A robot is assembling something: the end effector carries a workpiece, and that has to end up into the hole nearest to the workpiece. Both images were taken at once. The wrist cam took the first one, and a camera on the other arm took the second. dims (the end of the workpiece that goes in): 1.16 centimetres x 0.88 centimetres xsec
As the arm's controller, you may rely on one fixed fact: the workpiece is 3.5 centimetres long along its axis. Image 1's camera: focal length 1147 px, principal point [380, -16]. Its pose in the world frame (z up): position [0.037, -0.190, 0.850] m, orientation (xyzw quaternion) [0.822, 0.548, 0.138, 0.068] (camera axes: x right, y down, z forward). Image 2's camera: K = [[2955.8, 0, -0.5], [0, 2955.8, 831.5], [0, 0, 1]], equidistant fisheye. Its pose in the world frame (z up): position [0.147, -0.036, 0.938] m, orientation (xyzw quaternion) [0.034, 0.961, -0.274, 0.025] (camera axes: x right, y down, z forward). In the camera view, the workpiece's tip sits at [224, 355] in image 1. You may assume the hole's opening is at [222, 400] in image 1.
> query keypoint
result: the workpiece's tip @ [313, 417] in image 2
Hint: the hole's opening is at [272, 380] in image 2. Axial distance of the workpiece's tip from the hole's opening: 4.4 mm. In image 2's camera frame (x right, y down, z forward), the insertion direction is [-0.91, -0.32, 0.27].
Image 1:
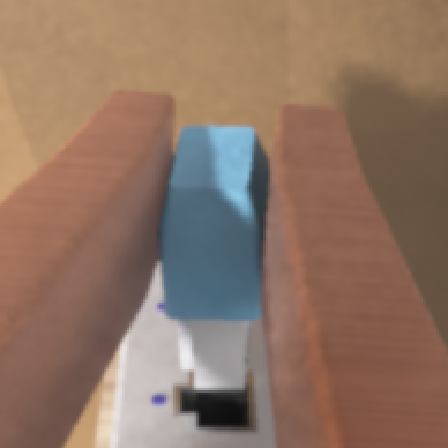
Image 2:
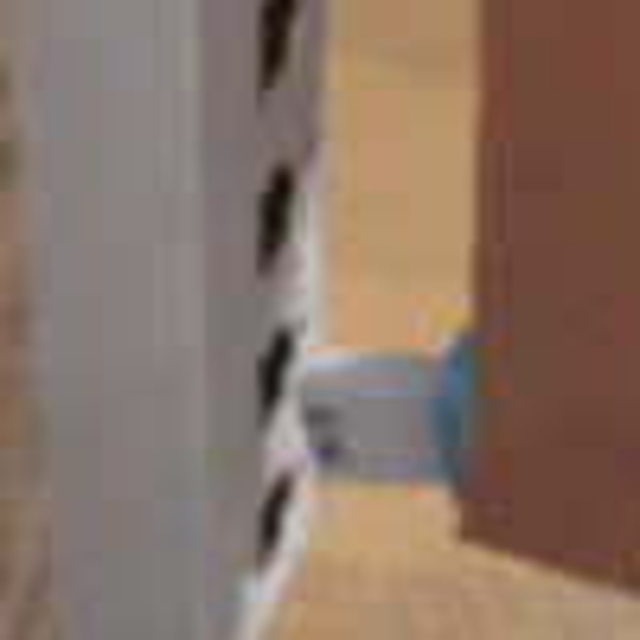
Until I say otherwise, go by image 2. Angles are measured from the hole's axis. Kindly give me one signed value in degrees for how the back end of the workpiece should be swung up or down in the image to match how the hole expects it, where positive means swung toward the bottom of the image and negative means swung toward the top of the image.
+14.5°
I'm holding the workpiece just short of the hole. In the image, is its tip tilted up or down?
Down
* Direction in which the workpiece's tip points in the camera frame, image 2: [-0.89, -0.08, 0.44]
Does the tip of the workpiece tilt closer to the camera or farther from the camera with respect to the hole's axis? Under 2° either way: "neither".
Farther
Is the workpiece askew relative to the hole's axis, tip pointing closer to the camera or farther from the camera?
Farther
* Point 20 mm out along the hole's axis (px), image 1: [232, 267]
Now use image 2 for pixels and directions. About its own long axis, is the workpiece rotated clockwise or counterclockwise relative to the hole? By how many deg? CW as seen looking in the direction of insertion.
Clockwise, 6.9°
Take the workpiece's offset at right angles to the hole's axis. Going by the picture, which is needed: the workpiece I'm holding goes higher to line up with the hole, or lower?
higher
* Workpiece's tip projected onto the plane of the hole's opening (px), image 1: [222, 384]
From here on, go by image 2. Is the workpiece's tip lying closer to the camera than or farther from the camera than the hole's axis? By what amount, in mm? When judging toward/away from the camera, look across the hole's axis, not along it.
Farther, 2.9 mm
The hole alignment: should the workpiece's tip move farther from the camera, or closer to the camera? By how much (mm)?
Closer, 2.9 mm
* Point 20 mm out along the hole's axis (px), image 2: [463, 438]
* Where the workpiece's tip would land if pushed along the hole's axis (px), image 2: [272, 404]
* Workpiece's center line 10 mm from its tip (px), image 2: [408, 420]
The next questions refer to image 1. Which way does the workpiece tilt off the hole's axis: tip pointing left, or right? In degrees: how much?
Right, 4.9°
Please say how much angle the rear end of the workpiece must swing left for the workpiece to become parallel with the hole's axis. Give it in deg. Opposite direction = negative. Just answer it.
-4.9
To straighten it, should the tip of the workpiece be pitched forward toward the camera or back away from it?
The tip should be pitched forward toward the camera.
